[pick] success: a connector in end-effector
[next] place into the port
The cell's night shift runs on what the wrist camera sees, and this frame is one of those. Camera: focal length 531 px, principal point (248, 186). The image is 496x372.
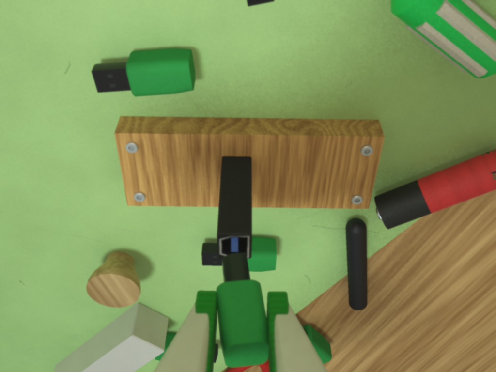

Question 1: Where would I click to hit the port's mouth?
(234, 246)
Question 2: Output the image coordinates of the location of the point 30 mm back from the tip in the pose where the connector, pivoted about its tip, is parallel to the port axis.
(231, 348)
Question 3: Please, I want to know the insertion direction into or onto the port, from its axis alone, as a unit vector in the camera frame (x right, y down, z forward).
[0.00, -0.65, 0.76]
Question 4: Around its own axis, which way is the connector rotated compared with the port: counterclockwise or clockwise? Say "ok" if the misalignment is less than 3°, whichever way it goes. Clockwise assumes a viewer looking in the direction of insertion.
ok
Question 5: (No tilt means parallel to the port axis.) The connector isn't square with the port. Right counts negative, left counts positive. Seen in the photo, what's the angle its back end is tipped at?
-7°
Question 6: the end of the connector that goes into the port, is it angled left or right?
left
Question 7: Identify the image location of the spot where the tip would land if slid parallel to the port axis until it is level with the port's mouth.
(234, 248)
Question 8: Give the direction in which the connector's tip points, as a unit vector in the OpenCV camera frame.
[-0.12, -0.65, 0.75]
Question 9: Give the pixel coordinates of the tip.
(234, 261)
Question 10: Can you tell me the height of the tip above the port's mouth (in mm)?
5.4 mm
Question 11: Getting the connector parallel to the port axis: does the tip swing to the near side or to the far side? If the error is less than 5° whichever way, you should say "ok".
ok
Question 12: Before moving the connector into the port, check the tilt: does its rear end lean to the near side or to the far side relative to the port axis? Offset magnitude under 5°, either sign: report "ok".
ok
